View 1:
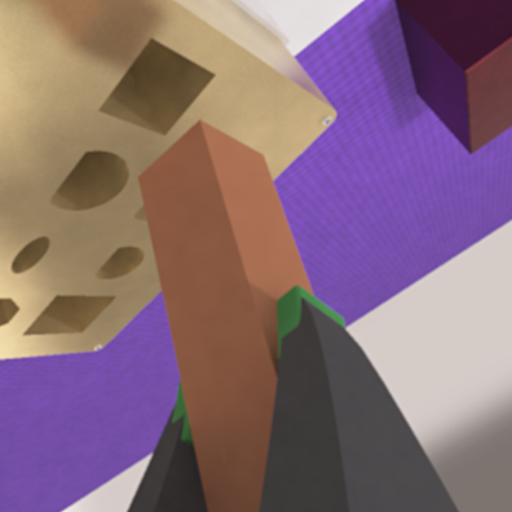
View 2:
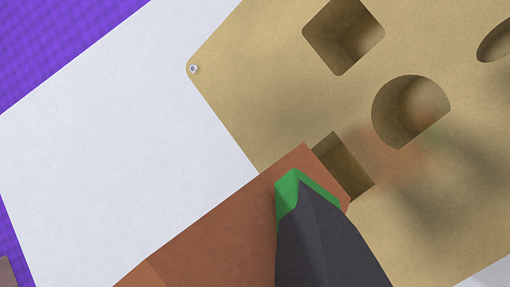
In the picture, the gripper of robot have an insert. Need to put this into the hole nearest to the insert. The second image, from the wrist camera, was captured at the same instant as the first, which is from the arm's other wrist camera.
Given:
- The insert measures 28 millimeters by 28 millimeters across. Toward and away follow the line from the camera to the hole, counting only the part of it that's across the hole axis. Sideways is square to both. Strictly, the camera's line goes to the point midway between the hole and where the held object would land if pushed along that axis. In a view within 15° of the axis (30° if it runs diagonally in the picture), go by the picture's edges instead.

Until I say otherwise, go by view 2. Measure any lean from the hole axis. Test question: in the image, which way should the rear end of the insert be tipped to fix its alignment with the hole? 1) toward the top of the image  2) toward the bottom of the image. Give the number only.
1

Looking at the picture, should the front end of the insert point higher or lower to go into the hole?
lower

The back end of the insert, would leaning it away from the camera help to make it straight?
Yes

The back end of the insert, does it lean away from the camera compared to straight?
No
